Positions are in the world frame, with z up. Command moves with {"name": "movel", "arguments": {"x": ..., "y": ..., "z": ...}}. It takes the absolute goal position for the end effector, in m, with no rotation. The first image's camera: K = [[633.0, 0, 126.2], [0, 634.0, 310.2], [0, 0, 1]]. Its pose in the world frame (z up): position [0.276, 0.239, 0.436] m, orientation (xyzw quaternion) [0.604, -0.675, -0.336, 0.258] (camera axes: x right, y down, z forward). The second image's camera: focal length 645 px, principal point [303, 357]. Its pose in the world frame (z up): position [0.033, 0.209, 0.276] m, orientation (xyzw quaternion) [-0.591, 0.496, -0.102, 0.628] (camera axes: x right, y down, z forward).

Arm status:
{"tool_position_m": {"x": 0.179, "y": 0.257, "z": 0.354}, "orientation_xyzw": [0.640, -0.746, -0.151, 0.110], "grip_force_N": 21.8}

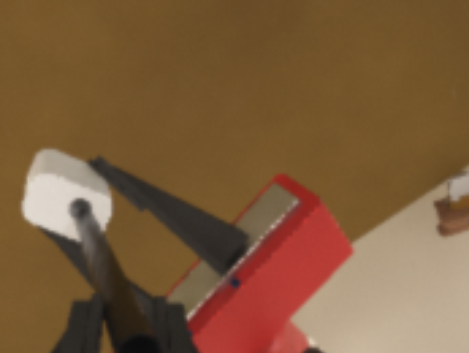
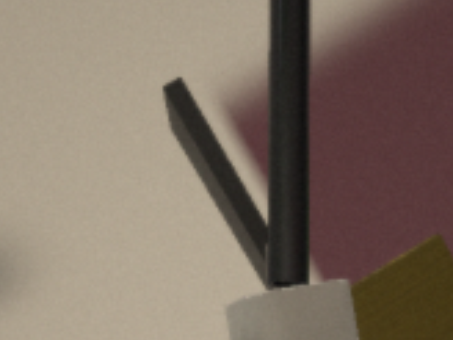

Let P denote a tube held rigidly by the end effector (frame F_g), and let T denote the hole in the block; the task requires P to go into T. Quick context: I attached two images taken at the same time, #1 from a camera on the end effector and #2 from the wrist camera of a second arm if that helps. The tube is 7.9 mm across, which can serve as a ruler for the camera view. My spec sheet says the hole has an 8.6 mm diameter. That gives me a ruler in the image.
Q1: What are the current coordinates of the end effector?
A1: {"x": 0.179, "y": 0.257, "z": 0.354}
